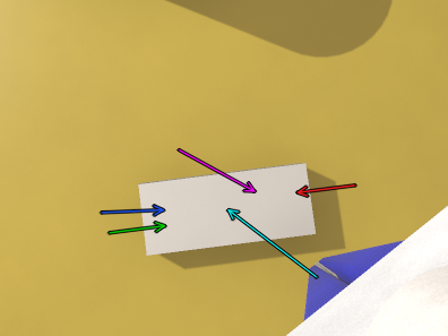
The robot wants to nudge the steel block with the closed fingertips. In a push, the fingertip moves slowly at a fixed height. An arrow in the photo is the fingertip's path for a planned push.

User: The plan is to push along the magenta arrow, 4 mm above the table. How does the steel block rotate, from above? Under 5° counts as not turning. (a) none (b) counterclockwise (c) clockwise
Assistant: c
